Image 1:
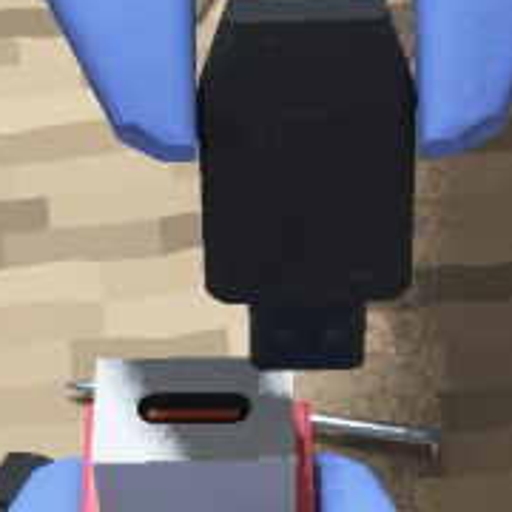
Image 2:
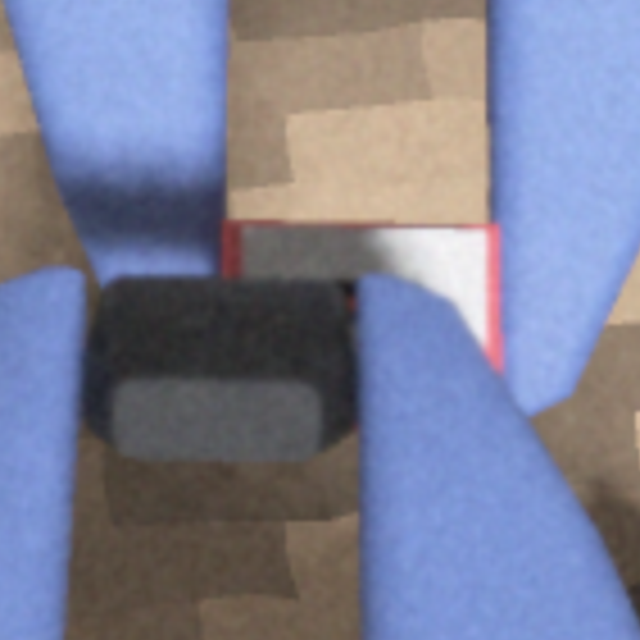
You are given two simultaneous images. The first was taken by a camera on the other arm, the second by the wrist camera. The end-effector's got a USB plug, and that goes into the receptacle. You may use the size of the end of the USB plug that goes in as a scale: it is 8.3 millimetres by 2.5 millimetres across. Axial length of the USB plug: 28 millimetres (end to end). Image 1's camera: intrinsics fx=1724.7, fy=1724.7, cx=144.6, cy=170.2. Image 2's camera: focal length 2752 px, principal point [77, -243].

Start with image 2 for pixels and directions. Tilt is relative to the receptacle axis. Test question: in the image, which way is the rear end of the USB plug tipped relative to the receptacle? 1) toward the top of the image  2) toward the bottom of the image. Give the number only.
2
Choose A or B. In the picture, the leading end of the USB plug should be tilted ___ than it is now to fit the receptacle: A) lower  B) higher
A
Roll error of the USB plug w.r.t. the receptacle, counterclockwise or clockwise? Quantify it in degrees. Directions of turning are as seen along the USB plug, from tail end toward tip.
0.0°
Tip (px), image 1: [307, 362]
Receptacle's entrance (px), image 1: [194, 407]
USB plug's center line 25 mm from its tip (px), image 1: [305, 50]
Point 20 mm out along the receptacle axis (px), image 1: [184, 240]
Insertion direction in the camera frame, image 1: [0.05, 0.65, 0.76]
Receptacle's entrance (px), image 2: [363, 302]
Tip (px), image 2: [226, 295]
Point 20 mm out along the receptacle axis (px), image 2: [373, 262]
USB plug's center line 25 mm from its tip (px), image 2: [217, 404]
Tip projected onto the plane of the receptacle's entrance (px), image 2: [227, 305]
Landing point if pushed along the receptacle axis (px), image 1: [306, 402]
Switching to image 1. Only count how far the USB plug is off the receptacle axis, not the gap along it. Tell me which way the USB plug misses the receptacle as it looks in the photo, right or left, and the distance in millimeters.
Right, 8 millimeters
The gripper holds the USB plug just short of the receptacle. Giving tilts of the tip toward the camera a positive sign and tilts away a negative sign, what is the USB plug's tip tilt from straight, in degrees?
+18.6°
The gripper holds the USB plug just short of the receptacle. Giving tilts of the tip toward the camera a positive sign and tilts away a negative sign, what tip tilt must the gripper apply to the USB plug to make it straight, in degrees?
-18.6°
